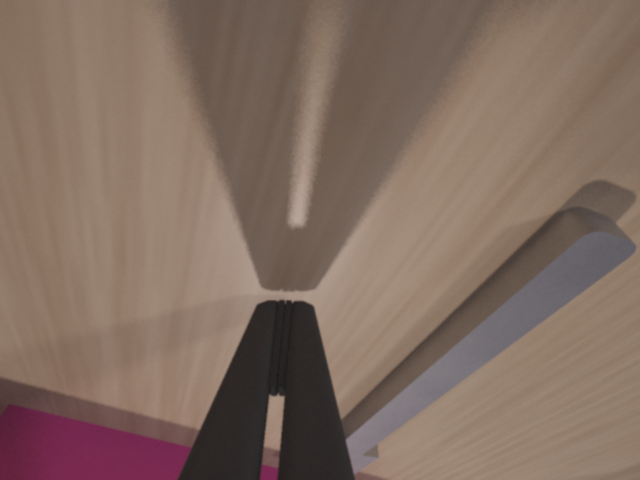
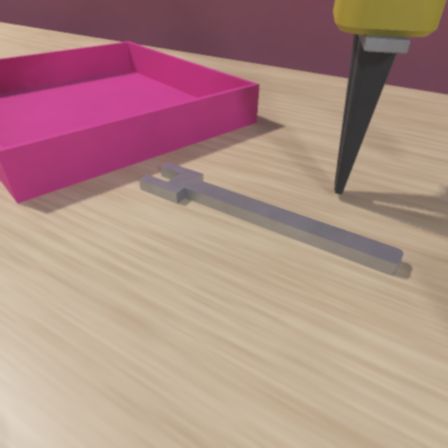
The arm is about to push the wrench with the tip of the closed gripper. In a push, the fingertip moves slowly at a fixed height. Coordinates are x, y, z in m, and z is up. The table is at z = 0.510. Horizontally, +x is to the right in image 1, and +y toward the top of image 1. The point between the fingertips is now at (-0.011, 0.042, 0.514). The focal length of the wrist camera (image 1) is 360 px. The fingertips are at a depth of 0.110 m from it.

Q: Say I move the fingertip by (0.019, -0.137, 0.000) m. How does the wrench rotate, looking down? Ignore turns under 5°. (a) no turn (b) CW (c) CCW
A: c

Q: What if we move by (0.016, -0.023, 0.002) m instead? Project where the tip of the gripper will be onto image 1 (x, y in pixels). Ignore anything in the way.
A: (336, 351)
